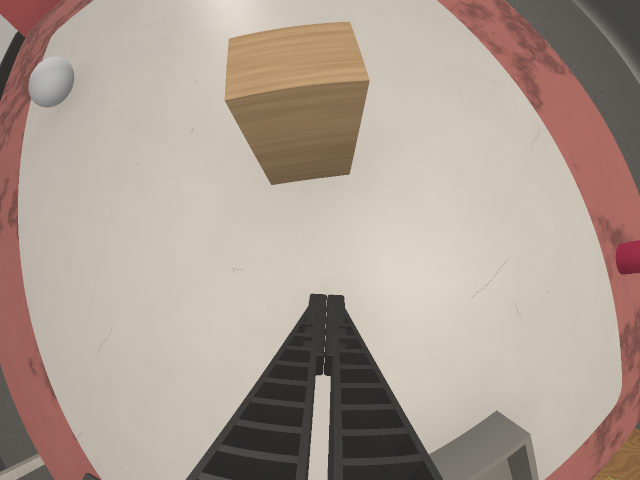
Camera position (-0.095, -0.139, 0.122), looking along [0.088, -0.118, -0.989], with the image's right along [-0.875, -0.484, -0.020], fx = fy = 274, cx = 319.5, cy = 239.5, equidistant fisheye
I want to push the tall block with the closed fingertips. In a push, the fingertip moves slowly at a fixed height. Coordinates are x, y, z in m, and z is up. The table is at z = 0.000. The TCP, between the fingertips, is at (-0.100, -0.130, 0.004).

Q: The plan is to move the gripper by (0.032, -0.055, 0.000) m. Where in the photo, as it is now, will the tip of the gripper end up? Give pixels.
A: (323, 163)

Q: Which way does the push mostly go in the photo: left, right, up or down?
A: up

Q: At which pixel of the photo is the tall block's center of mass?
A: (301, 116)

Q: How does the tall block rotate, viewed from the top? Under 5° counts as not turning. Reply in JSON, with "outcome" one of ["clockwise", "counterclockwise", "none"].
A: {"outcome": "counterclockwise"}

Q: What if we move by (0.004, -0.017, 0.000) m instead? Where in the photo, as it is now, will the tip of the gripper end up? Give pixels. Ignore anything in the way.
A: (338, 264)

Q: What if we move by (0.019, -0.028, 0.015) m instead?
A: (318, 219)
